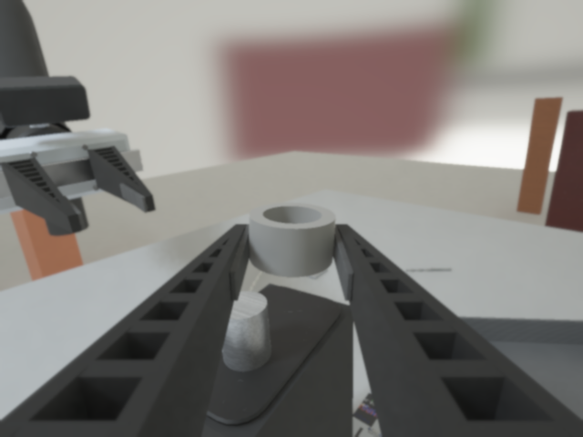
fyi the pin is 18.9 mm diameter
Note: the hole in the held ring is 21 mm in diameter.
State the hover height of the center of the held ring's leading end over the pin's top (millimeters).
16.6 mm
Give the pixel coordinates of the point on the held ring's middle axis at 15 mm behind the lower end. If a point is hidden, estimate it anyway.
[292, 219]
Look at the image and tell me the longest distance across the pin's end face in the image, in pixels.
51 px
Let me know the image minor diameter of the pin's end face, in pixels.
27 px
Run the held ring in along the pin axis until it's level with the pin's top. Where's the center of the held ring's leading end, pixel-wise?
[293, 297]
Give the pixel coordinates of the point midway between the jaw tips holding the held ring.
[291, 235]
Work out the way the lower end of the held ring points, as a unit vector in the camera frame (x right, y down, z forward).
[-0.03, 0.95, 0.31]
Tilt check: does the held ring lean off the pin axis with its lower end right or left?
left
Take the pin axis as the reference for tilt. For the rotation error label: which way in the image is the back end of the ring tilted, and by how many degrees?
Right, 5°
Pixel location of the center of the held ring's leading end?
[291, 258]
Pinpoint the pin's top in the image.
[241, 304]
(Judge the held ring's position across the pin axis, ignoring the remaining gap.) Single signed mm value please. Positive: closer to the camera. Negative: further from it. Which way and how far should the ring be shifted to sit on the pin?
1.1
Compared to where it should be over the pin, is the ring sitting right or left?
right
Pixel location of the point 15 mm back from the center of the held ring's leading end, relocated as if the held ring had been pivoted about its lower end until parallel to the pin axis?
[288, 219]
